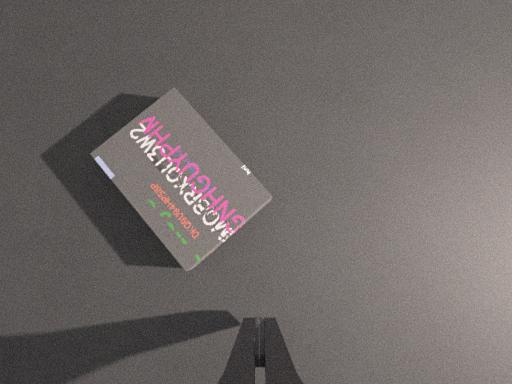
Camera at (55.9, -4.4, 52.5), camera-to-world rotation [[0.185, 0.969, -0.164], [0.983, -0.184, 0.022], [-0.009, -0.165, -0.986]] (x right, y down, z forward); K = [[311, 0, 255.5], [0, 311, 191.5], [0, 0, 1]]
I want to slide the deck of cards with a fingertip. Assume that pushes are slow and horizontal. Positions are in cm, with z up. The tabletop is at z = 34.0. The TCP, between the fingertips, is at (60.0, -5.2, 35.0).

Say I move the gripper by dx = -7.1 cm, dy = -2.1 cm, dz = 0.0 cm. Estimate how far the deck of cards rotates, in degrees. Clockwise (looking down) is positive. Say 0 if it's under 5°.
0
